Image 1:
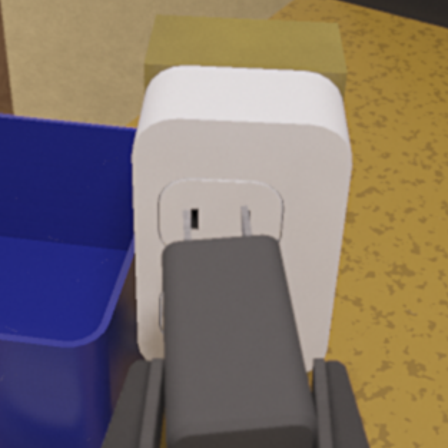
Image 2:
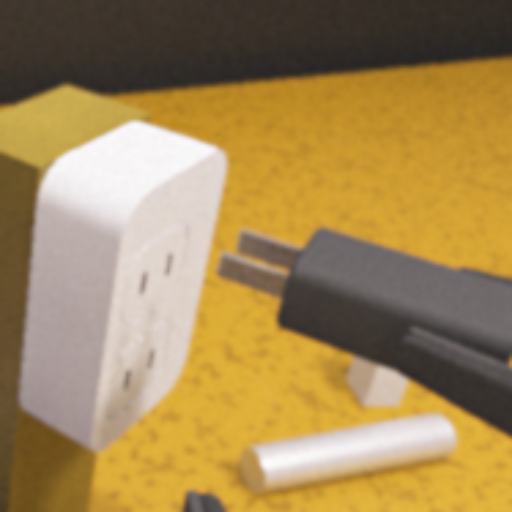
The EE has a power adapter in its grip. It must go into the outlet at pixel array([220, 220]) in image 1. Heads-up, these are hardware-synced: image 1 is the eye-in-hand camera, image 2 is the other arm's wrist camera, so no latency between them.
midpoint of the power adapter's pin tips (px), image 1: (215, 218)
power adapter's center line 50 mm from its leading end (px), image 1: (237, 403)
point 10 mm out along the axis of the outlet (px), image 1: (218, 246)
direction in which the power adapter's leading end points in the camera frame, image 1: [-0.12, -0.53, 0.84]
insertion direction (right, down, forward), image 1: [0.00, -0.52, 0.85]
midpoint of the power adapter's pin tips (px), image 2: (229, 251)
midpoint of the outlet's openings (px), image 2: (156, 273)
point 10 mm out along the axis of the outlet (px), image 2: (190, 288)
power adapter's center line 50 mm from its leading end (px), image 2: (451, 328)
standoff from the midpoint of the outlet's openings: 18 mm
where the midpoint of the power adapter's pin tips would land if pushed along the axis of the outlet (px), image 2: (163, 225)
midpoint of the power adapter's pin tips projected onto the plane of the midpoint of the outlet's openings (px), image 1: (218, 170)
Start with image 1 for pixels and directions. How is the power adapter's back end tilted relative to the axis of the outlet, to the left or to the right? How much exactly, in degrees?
right, 6.7 degrees
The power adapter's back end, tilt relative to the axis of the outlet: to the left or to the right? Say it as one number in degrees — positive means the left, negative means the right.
-6.7
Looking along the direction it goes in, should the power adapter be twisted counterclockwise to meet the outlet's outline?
No.
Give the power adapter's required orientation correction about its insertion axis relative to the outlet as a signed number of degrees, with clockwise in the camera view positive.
2.9°
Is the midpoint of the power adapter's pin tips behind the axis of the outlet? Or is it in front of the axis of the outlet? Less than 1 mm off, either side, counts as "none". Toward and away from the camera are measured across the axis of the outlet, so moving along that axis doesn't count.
in front
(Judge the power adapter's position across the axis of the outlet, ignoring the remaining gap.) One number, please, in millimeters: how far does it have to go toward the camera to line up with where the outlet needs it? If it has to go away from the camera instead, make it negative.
-15 mm
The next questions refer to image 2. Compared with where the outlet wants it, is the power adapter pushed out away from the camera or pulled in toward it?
Pulled in
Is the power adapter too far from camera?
No
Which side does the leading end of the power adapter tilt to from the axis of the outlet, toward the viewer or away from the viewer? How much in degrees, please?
toward, 5.8 degrees
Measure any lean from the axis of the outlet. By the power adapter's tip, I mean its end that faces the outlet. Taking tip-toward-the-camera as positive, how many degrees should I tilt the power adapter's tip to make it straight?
-5.8 degrees
